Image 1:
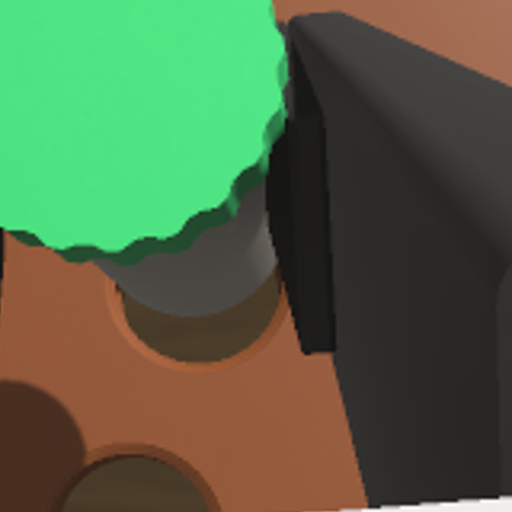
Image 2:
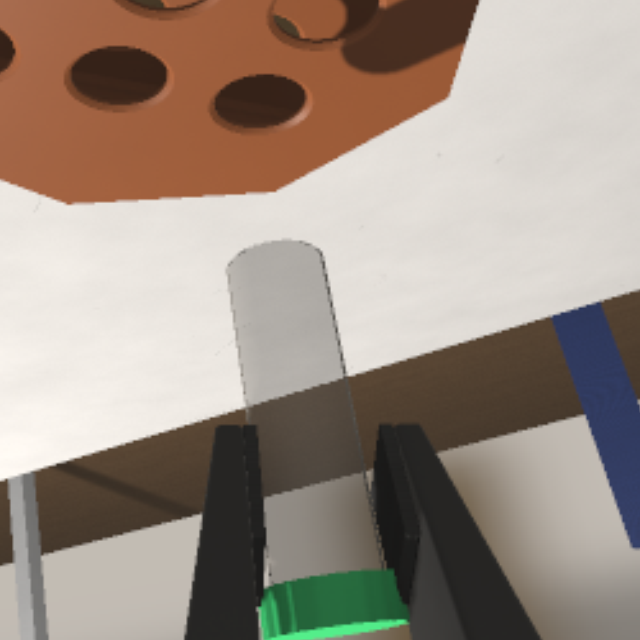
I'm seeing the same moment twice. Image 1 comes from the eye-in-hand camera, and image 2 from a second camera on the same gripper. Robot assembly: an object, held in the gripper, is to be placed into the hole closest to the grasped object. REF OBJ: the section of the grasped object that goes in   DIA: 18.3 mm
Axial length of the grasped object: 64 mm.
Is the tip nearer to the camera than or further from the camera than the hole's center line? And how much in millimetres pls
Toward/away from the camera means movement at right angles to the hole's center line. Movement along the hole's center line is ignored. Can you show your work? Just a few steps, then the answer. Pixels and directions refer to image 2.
Tip at [274, 260], hole at [260, 106]
Gap along the axis ≈ 34.2 mm
Pushed straight in, it lands at [260, 109]
Its miss has a component of 3.2 px further from the camera
Scale that way ≈ 2.8 px/mm
Offset = 3.2 / 2.8 = 1.1 mm
Final answer: Further, 1.1 mm

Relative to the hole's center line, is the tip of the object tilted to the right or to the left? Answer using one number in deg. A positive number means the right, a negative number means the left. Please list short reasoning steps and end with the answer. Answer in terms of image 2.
Tip at [274, 260]
50 mm back along its center line: [320, 537]
If it were straight, that would be at [299, 539]
The difference has a component of 21.9 px to the right
At about 6.22 px/mm, that's 21.9 / 6.22 = 3.5 mm
Its tail end leans asin(3.5 / 50) = 4° that way, so its tip points to the left
Final answer: -4

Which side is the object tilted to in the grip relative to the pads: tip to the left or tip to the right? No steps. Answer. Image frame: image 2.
Left

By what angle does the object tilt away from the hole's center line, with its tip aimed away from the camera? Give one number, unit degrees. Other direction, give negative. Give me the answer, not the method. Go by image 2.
0
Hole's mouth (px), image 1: [197, 278]
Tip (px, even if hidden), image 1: [190, 220]
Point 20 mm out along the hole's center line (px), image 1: [194, 253]
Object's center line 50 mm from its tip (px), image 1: [125, 112]
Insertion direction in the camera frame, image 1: [0.07, 0.24, 0.97]
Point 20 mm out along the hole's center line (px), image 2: [268, 191]
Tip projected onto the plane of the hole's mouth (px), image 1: [196, 267]
